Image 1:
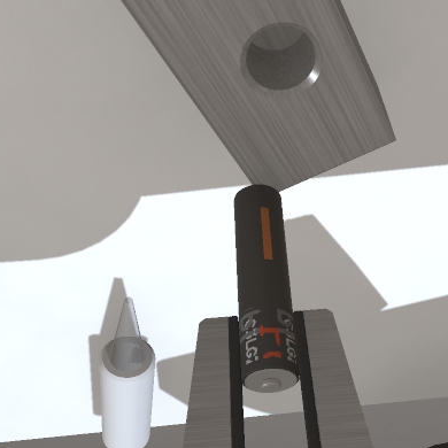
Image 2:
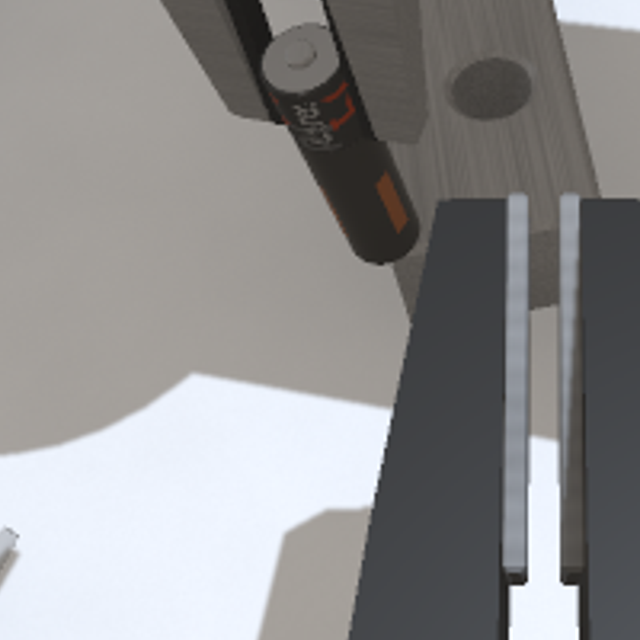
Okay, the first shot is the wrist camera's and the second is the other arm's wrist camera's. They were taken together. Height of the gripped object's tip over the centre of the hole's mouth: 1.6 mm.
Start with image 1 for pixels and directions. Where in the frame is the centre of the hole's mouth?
(281, 62)
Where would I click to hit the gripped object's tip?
(257, 199)
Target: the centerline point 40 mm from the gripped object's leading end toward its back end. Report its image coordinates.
(269, 361)
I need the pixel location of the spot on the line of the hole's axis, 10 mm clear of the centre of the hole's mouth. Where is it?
(285, 92)
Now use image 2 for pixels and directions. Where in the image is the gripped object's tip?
(385, 233)
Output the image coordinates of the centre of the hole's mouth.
(490, 83)
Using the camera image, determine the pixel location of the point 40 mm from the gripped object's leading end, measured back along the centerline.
(311, 77)
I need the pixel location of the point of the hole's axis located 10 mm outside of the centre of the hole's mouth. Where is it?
(483, 41)
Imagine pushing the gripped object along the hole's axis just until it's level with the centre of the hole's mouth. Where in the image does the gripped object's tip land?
(387, 239)
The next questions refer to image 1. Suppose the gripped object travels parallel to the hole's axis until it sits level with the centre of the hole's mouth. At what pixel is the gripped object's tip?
(257, 194)
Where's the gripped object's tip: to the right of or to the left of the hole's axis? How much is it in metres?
Left, 0.008 m
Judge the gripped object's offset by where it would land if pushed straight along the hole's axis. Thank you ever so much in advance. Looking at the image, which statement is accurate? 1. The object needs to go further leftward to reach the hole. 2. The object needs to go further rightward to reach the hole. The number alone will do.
2
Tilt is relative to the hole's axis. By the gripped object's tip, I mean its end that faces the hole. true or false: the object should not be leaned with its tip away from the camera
false
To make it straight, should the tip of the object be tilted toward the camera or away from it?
The tip should be tilted 6° away from the camera.
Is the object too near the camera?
No
